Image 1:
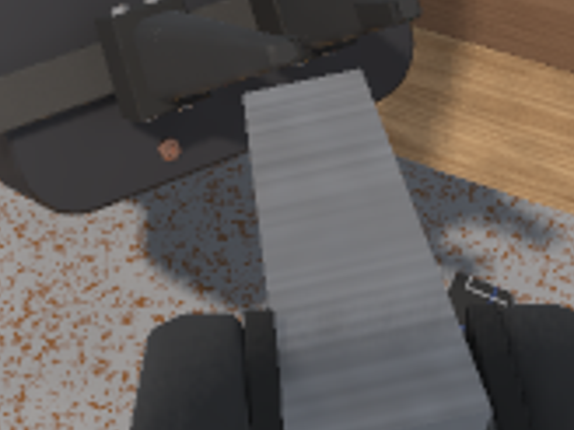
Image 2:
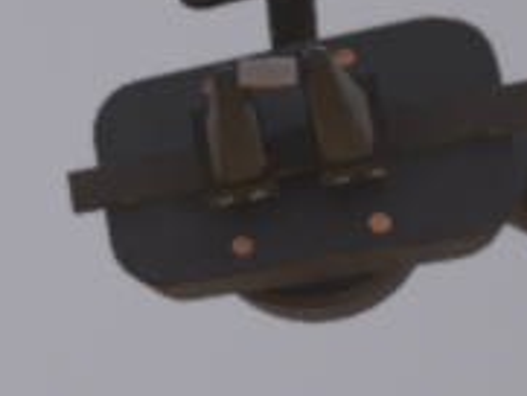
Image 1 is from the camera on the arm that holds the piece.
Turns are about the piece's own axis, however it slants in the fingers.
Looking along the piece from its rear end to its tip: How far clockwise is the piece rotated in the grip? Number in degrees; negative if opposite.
-11
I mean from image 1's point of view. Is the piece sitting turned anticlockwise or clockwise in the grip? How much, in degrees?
11° anticlockwise
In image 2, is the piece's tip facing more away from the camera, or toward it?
Toward
